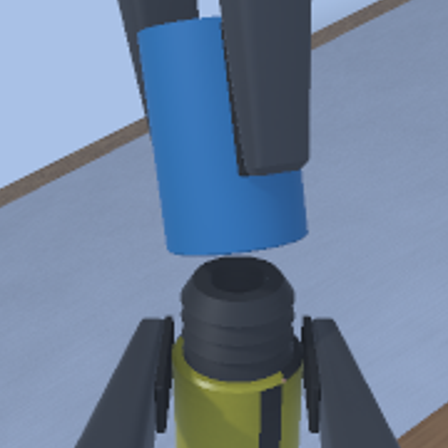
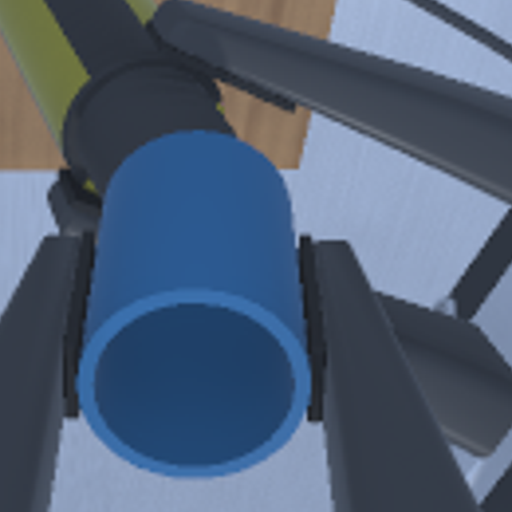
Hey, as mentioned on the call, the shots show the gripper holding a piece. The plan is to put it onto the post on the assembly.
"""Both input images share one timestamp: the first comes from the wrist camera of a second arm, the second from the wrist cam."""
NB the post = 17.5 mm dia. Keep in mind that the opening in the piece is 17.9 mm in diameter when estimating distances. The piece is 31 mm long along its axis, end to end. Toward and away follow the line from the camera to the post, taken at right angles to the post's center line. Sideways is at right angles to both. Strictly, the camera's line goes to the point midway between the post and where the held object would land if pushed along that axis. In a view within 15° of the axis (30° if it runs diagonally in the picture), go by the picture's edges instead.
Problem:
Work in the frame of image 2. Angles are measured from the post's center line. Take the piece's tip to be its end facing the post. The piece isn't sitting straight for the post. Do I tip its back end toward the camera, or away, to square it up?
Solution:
Away

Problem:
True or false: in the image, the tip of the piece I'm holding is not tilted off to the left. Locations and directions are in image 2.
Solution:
True
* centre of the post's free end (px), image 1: (237, 277)
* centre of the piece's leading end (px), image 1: (237, 242)
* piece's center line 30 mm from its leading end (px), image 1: (212, 33)
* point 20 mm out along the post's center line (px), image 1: (238, 153)
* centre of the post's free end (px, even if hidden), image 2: (180, 185)
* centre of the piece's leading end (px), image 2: (197, 213)
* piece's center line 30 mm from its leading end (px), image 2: (194, 380)
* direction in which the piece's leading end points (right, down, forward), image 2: [-0.01, -0.43, 0.90]
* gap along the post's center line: 6.1 mm
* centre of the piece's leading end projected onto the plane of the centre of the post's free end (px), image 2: (179, 185)
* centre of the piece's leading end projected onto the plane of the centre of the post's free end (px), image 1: (237, 277)
